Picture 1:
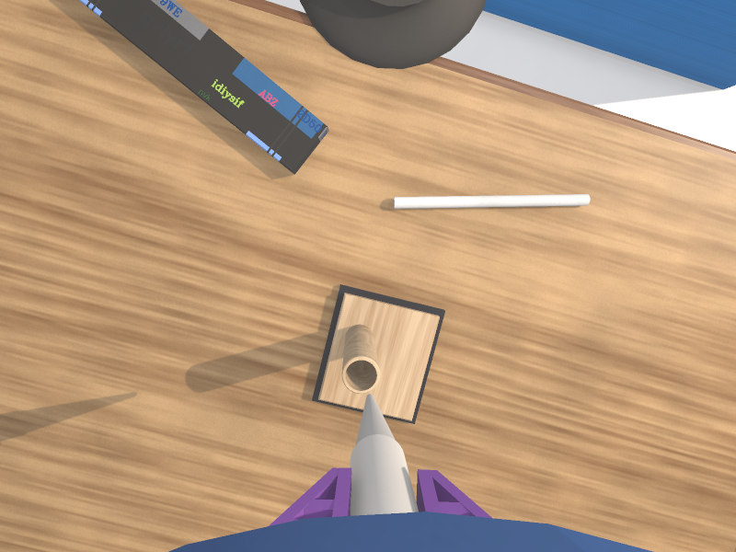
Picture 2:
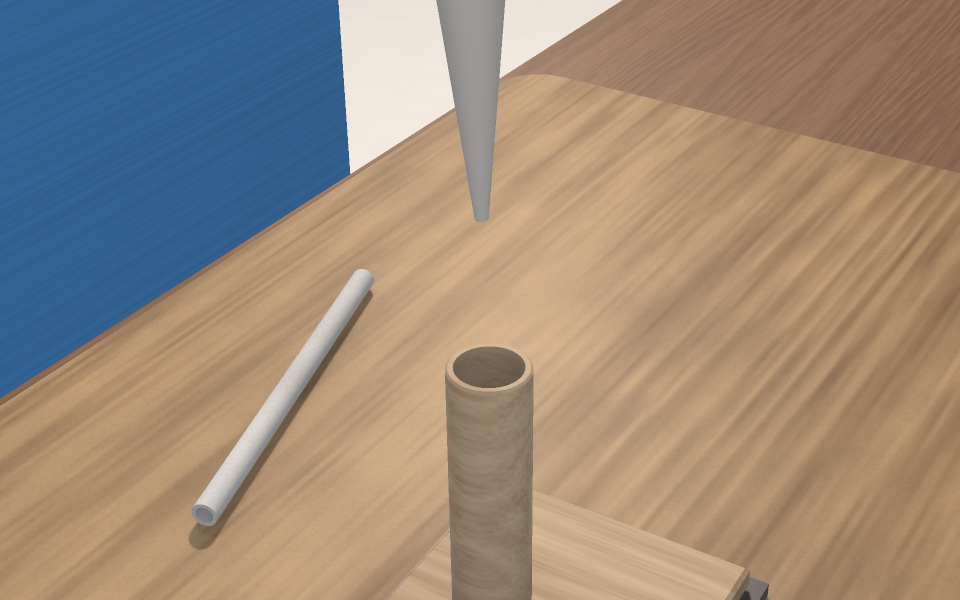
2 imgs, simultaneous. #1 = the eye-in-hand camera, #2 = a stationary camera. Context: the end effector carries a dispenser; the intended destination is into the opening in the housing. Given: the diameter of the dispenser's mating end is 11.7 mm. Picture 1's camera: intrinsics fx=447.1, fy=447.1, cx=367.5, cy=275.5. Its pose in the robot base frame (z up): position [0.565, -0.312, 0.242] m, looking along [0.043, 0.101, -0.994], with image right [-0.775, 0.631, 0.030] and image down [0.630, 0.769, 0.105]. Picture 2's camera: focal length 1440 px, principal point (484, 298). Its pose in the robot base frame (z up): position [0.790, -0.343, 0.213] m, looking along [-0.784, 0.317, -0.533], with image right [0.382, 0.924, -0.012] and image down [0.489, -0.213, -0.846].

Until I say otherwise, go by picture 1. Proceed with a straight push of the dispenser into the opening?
Not yet. Move the dispenser 2.7 mm to the left and 1.6 mm further from the camera. Then guide it straight in.
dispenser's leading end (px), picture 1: (369, 397)
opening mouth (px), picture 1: (361, 375)
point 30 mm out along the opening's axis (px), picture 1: (362, 405)
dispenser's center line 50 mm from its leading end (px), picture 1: (379, 473)
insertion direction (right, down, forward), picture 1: [-0.03, -0.11, 0.99]
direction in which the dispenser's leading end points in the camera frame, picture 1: [-0.04, -0.07, 1.00]
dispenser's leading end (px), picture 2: (481, 218)
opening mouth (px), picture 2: (489, 366)
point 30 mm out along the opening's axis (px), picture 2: (487, 215)
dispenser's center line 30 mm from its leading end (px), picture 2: (473, 47)
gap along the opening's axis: 27.8 mm
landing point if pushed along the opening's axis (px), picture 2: (483, 357)
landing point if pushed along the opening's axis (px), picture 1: (367, 371)
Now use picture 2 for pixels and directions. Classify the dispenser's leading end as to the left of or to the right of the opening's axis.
left
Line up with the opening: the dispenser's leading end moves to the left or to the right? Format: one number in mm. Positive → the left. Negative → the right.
-0.9
